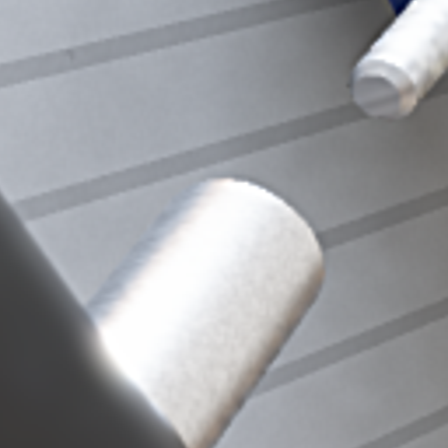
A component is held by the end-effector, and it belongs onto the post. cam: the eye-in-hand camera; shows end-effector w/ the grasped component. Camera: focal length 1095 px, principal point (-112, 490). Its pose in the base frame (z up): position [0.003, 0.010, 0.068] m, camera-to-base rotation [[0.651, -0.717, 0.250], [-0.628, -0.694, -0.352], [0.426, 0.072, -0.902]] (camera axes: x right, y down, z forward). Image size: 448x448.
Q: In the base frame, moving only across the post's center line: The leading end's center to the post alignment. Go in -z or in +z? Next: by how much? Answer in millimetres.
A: +z, 0.1 mm
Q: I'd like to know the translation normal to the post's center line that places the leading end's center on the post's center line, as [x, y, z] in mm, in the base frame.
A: [0.0, -0.1, 0.1]
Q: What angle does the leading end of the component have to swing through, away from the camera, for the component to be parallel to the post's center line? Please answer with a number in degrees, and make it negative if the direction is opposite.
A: -9
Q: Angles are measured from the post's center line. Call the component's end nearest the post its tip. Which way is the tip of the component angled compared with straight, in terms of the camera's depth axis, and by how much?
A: Away from the camera, 9°
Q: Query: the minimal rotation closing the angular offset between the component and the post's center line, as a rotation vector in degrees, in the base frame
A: [0, -9, 2]
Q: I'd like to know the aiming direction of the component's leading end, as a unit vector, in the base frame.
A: [0.99, -0.03, -0.16]
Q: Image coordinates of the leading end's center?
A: (240, 252)
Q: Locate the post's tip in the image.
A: (376, 96)
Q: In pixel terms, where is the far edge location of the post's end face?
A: (363, 111)
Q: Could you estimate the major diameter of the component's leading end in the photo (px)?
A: 176 px
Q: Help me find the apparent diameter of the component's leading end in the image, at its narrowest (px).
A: 128 px
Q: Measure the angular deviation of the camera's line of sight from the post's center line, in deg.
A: 46°
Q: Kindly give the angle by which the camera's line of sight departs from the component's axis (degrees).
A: 46°
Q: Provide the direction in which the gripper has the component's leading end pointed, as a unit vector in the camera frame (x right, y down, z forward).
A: [0.59, -0.70, 0.40]
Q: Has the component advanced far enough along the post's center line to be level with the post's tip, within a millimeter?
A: No
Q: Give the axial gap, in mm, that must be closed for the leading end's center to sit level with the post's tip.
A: 20.7 mm
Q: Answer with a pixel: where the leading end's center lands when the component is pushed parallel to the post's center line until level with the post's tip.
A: (375, 95)
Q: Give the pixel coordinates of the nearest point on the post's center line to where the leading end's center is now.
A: (241, 253)
